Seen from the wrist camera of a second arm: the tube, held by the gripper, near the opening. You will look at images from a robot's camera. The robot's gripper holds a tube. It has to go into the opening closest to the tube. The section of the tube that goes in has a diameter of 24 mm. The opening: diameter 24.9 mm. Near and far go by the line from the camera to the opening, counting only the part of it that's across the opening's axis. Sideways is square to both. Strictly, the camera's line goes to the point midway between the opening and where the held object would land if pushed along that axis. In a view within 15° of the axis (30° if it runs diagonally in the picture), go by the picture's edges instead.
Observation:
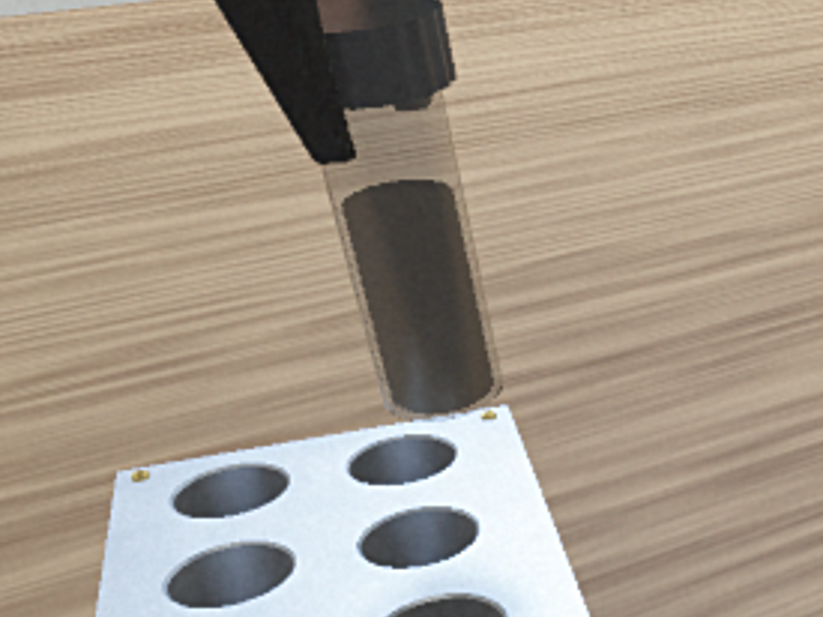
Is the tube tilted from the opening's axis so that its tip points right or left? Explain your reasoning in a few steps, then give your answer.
Tip at (444, 395)
50 mm back along its center line: (388, 158)
If it were straight, that would be at (398, 154)
The difference has a component of 10.4 px left
At about 5.63 px/mm, that's 10.4 / 5.63 = 1.8 mm
Its back end leans asin(1.8 / 50) = 2° that way, so its tip points right
So: Right
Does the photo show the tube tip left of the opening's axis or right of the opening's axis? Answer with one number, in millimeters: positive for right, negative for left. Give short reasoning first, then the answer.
Tip at (444, 395), opening at (419, 536)
Gap along the axis ≈ 35.0 mm
Pushed straight in, it lands at (472, 540)
Its miss has a component of 51.4 px right
Scale that way ≈ 4.78 px/mm
Offset = 51.4 / 4.78 = 10.8 mm
So: +10.8
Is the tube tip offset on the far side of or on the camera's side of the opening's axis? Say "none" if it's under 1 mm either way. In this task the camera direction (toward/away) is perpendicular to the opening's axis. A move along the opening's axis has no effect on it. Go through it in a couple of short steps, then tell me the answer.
Tip at (444, 395), opening at (419, 536)
Gap along the axis ≈ 35.0 mm
Pushed straight in, it lands at (472, 540)
Its miss has a component of 13.8 px towards the camera
Scale that way ≈ 2.28 px/mm
Offset = 13.8 / 2.28 = 6.1 mm
So: Camera's side
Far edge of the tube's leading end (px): (439, 373)
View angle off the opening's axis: 60°
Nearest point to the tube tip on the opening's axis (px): (388, 392)
